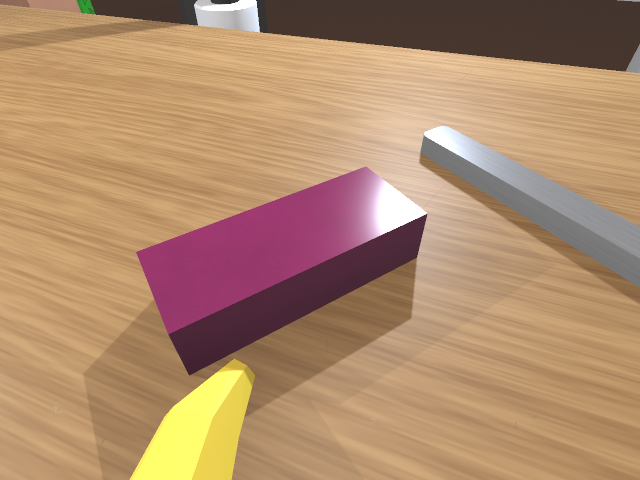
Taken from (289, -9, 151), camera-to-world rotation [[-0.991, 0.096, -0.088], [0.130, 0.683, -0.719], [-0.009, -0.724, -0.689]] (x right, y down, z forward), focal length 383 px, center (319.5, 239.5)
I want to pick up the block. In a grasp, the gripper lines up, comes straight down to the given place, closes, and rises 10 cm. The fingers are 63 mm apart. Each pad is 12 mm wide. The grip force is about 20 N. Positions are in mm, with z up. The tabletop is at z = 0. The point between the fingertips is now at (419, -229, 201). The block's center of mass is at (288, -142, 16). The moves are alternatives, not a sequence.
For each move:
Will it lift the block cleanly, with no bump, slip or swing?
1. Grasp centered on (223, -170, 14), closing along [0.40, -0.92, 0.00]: No
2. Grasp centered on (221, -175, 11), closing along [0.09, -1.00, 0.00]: No
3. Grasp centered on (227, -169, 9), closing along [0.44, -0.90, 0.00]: Yes
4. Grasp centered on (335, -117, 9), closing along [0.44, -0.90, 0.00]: No
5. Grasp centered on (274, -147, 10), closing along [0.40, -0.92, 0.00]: Yes
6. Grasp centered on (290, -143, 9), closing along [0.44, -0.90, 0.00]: Yes
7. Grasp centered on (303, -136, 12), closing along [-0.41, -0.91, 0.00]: No
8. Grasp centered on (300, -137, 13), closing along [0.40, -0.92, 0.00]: Yes
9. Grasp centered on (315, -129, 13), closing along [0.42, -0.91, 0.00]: Yes
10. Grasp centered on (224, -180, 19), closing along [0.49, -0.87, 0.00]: No
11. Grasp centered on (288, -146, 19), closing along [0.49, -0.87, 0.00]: Yes
